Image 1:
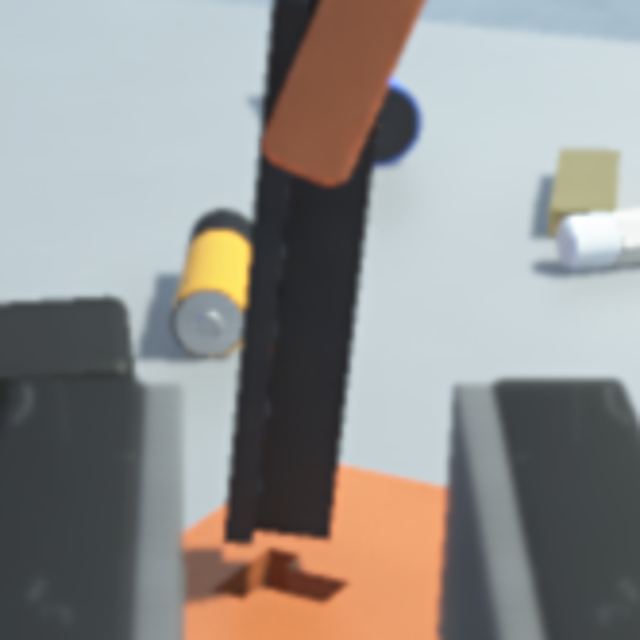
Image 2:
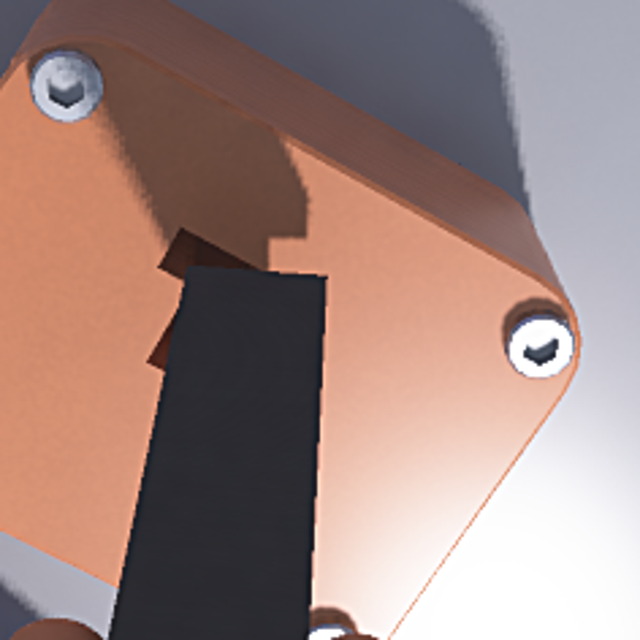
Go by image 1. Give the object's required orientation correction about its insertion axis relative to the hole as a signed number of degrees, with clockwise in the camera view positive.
26°
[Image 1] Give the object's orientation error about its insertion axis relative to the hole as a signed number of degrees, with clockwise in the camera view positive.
-26°
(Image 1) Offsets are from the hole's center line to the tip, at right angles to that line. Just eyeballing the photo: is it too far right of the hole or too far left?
It's too far left.
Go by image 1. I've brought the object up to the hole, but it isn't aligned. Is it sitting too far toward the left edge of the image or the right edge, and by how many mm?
The left edge, 0.9 mm
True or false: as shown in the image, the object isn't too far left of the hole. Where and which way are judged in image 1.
False
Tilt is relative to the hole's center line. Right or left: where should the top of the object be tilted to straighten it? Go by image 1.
left
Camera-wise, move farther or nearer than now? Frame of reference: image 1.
Nearer
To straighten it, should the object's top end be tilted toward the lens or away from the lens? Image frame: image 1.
Away from the lens, 4 degrees.
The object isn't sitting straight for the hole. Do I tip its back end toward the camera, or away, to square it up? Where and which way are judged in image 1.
Away
